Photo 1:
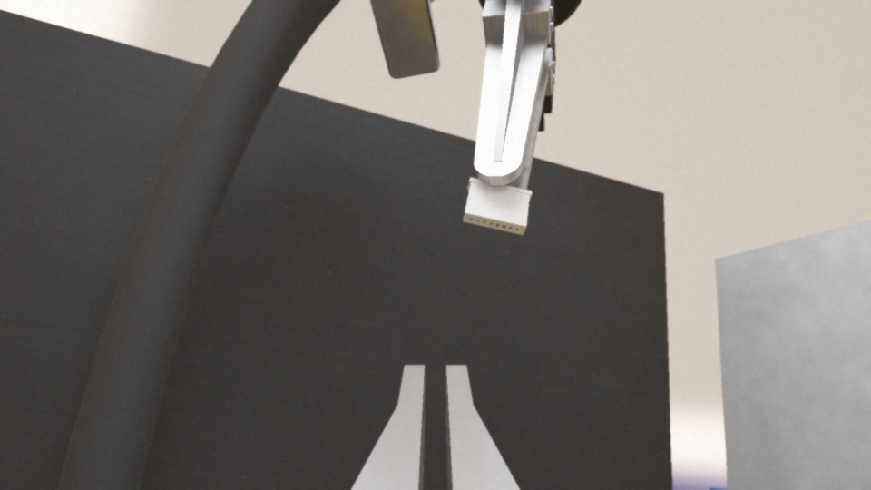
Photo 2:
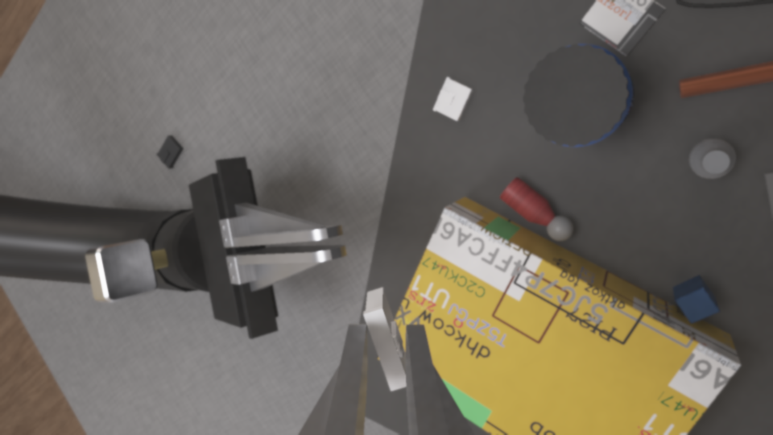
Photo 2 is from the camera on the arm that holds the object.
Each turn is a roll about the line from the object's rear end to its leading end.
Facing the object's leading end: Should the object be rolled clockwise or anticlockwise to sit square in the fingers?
anticlockwise
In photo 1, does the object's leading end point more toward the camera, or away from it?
toward
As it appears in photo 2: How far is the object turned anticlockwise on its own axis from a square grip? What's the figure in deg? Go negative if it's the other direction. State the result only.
18
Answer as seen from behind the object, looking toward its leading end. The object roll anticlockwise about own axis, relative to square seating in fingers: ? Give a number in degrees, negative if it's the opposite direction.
18
